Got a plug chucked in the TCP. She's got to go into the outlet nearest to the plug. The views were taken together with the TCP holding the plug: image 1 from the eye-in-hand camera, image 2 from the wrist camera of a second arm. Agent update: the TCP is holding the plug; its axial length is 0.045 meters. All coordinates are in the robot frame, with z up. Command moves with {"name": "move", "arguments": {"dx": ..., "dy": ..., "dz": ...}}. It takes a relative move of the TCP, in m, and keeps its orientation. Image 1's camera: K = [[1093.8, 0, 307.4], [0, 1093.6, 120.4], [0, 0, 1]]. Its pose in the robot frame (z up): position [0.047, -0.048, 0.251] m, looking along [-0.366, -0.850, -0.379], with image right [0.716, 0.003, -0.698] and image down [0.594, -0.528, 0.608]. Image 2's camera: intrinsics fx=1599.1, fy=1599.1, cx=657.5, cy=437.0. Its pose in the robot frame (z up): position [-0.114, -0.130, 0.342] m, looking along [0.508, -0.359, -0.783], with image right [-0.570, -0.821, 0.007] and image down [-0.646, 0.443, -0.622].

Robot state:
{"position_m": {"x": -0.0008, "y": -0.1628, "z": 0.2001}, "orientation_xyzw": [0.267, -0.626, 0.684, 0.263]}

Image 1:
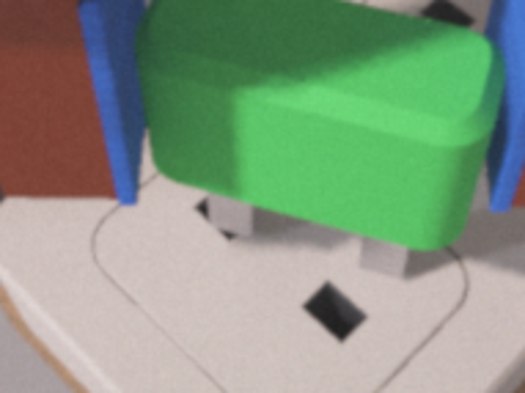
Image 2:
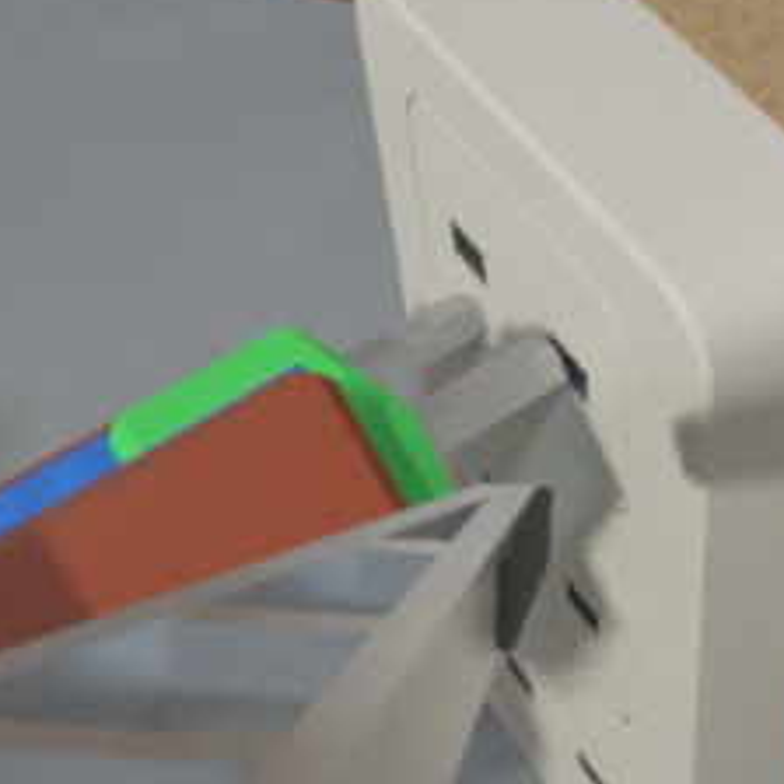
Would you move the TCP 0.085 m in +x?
{"name": "move", "arguments": {"dx": 0.0850, "dy": 0.0000, "dz": 0.0000}}
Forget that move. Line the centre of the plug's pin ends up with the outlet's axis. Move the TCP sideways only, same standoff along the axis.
{"name": "move", "arguments": {"dx": -0.0013, "dy": 0.0000, "dz": 0.0048}}
